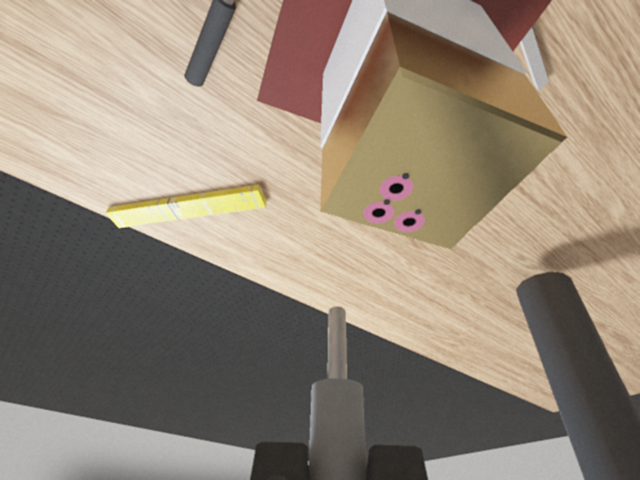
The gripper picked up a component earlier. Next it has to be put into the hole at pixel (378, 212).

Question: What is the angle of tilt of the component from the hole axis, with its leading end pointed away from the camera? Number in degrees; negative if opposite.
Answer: -1
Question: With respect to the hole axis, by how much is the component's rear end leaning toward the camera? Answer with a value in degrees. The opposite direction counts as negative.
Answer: -1
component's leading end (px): (337, 308)
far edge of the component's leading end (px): (337, 311)
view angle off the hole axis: 46°
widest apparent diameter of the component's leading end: 12 px
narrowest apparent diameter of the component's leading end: 6 px
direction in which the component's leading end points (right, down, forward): [0.03, -0.77, 0.64]
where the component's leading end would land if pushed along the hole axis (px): (336, 203)
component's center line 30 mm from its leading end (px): (337, 454)
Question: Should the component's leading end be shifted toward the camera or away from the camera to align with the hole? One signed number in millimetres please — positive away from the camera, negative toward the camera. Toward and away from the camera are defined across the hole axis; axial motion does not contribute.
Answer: 5
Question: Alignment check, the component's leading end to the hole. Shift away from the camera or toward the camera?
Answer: away
